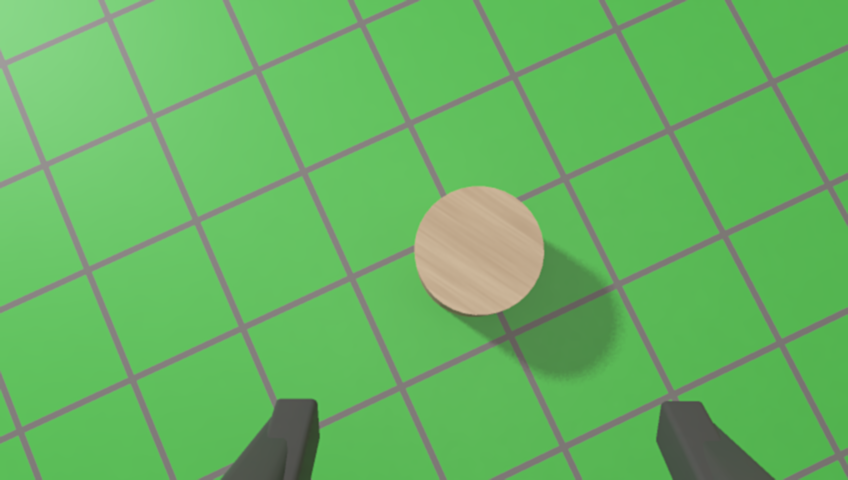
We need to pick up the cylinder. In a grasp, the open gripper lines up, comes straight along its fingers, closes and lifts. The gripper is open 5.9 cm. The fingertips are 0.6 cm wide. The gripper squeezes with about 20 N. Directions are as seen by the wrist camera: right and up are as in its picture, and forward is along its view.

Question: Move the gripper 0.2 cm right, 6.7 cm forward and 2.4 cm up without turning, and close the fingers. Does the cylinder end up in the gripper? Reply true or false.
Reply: false

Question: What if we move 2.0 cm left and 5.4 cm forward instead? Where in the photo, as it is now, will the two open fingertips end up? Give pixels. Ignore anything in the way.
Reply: (270, 366) and (509, 367)

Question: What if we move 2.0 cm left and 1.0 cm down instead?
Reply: (206, 475) and (544, 478)
